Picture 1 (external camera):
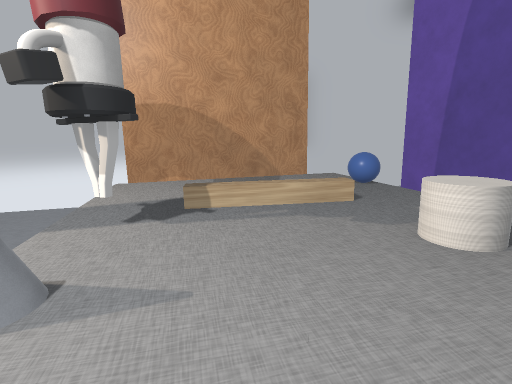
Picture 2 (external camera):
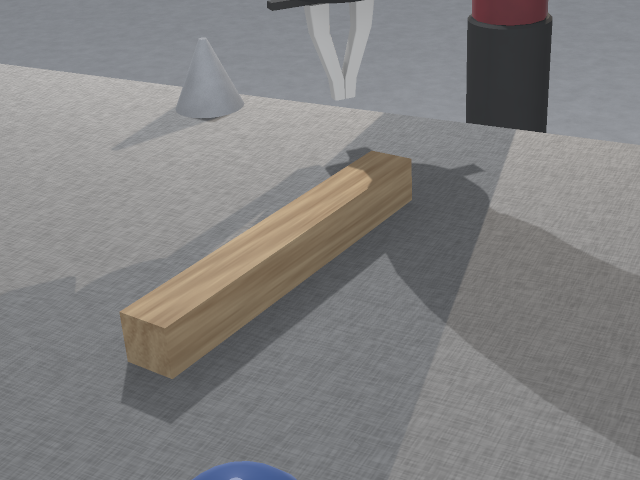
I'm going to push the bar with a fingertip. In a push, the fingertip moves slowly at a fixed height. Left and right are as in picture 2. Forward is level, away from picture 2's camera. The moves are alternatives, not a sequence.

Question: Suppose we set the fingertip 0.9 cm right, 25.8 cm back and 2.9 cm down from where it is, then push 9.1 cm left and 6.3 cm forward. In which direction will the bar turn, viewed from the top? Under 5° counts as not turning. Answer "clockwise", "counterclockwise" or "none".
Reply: clockwise

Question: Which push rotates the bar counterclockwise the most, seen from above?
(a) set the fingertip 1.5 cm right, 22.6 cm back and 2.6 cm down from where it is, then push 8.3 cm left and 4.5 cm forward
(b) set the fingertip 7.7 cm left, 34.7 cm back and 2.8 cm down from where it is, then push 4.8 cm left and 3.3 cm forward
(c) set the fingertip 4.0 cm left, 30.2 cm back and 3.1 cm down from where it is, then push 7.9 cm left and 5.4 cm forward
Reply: (a)

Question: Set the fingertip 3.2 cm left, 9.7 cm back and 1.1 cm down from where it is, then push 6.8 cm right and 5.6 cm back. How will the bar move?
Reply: It slides, and turns clockwise by about 20° (seen from above).

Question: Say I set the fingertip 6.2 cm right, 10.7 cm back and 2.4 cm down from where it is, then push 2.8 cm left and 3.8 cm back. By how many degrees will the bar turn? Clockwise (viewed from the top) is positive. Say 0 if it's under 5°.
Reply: 0

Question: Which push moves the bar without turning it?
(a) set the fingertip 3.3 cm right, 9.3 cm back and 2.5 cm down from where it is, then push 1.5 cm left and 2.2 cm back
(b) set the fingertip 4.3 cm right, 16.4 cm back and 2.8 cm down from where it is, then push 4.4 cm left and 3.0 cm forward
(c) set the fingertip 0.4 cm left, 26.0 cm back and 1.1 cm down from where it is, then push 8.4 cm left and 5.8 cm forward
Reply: (a)

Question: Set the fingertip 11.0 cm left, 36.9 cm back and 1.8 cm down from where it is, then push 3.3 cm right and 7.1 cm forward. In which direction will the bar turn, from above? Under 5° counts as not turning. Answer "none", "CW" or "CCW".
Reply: none

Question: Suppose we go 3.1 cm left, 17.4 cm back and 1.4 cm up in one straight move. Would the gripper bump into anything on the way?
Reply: No.

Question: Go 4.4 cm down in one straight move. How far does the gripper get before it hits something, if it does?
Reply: About 3.7 cm
